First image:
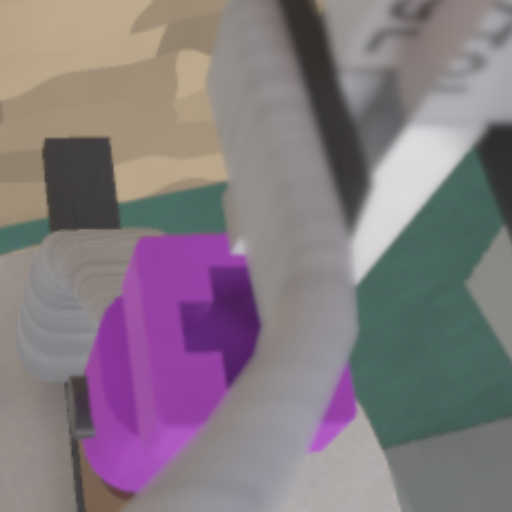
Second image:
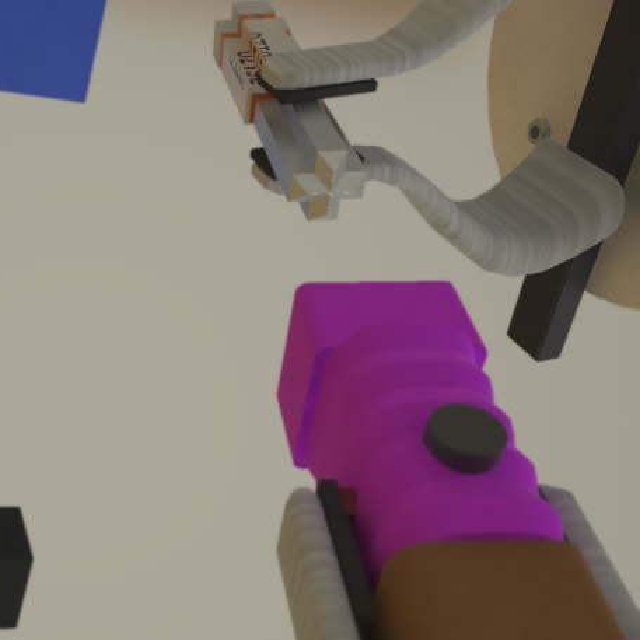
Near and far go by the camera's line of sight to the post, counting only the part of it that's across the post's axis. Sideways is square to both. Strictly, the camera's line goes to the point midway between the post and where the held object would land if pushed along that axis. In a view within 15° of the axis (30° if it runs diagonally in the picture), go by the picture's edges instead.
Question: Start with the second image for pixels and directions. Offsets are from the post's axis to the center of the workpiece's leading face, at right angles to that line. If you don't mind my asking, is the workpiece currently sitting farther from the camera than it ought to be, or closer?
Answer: farther

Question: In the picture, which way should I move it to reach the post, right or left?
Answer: right

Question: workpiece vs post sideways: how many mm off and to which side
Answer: 5 mm, left

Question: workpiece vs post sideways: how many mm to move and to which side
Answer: 5 mm, right

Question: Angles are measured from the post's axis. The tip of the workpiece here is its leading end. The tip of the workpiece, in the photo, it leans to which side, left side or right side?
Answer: right

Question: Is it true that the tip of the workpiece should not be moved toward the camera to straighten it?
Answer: Yes
